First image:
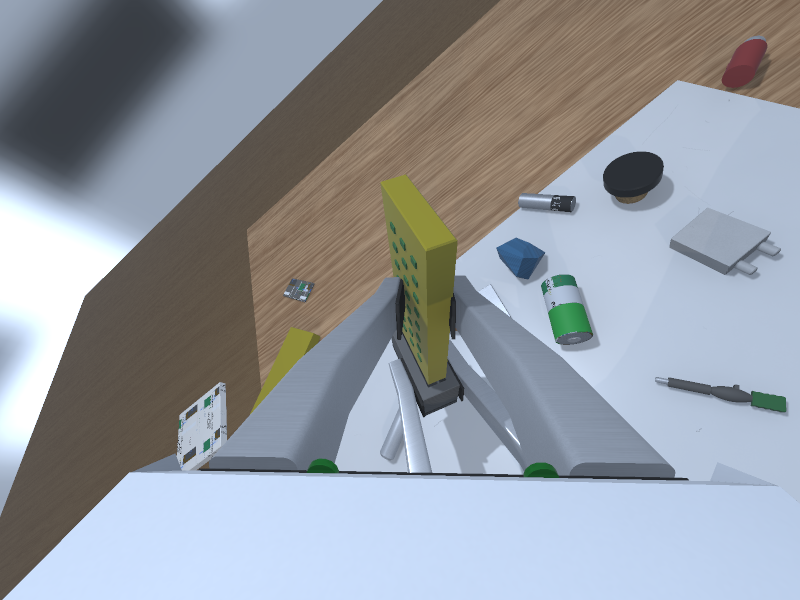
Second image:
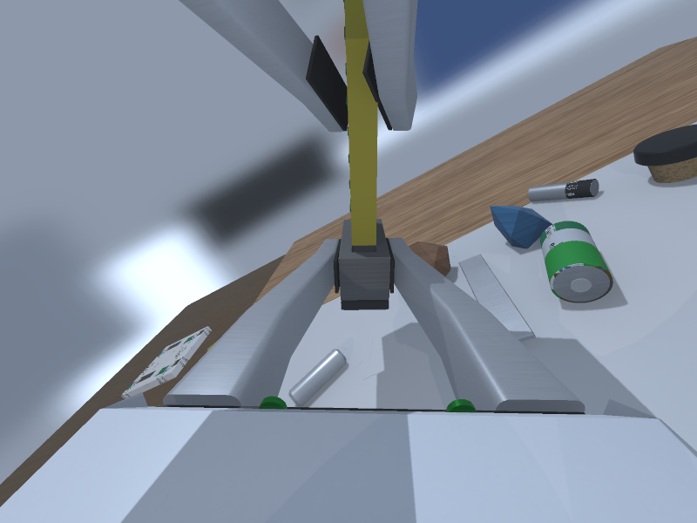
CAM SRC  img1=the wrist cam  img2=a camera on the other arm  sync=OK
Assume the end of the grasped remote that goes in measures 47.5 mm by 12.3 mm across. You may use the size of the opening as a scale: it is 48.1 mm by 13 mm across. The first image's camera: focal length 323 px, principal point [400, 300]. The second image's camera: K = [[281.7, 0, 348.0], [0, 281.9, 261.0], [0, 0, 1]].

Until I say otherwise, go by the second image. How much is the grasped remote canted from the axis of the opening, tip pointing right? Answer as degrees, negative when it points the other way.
0.1
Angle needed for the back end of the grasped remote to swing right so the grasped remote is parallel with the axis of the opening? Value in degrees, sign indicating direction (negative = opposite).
0.1
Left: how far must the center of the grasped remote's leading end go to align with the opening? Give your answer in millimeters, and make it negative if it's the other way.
0.0
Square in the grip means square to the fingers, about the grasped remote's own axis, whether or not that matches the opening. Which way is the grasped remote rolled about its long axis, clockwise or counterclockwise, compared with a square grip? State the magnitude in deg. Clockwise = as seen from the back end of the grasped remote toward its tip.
counterclockwise, 23.6 degrees
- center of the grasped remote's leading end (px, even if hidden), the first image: [421, 351]
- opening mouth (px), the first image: [421, 353]
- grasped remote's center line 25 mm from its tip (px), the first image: [420, 331]
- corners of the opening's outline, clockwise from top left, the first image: [400, 329], [416, 323], [446, 380], [428, 387]
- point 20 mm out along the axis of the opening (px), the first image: [421, 338]
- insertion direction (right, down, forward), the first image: [0.08, 0.61, 0.79]
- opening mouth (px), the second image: [363, 235]
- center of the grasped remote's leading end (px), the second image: [363, 230]
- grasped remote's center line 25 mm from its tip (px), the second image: [362, 186]
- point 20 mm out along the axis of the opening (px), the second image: [362, 201]
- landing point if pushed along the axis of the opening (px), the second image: [363, 235]
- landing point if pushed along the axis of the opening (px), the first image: [421, 353]
